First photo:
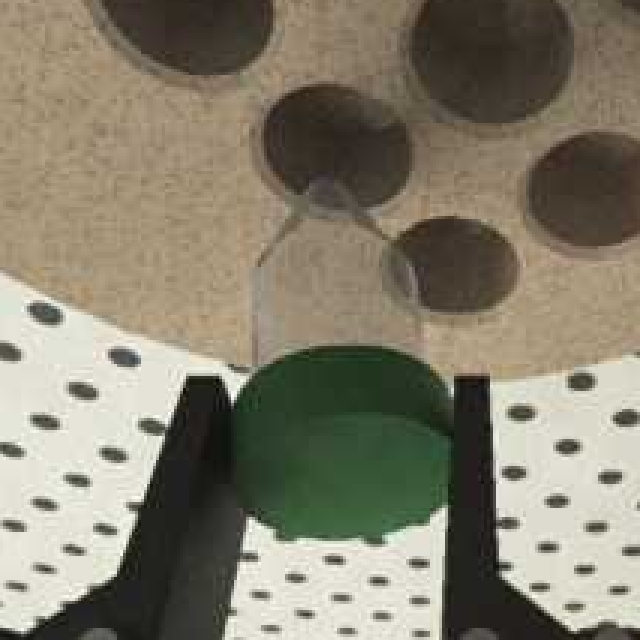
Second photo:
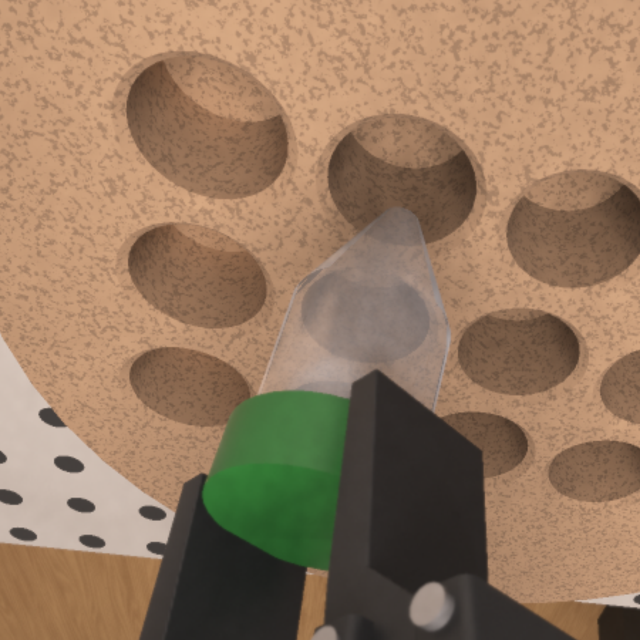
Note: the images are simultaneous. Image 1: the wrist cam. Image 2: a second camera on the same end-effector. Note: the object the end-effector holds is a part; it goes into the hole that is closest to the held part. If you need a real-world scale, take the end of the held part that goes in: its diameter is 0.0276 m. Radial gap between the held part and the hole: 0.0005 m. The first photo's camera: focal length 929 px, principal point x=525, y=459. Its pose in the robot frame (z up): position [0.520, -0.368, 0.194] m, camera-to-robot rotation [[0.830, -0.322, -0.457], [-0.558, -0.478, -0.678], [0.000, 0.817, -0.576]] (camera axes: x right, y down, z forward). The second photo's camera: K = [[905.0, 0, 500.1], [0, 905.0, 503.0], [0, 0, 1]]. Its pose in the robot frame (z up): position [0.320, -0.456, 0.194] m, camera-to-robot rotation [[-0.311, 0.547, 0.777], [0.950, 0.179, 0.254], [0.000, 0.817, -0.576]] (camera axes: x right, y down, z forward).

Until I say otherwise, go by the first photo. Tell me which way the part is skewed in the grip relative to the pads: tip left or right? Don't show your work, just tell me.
left

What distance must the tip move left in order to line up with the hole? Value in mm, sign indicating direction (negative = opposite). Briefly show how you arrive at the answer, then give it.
Tip at x=326, y=194, hole at x=337, y=158
Gap along the axis ≈ 10.0 mm
Pushed straight in, it lands at x=332, y=160
Its miss has a component of 4.5 px left
Scale that way ≈ 5.44 px/mm
Offset = 4.5 / 5.44 = 0.8 mm
So: -0.8

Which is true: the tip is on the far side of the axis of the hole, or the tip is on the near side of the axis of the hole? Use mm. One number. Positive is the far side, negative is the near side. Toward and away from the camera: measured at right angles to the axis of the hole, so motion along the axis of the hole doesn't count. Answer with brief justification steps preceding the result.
The first photo: tip at x=326, y=194, hole at x=337, y=158
The second photo: tip at x=401, y=221, hole at x=401, y=192
Let g be the gap along the axis, d the offset away from the first photo's camera, and s the offset to the right in the first photo
s ≈ -0.8 mm
In the first photo it looks 6.7 mm out along the axis: 0.62 g + 0.79 d = 6.7
In the second photo it looks 5.1 mm out along the axis: 0.59 g - 0.7 d + 0.4 s = 5.1
Solving: g = 10.0 mm, d = 0.7 mm
So: 0.7
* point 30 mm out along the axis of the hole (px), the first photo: x=317, y=268
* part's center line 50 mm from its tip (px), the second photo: x=336, y=445
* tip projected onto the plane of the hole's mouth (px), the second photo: x=404, y=188
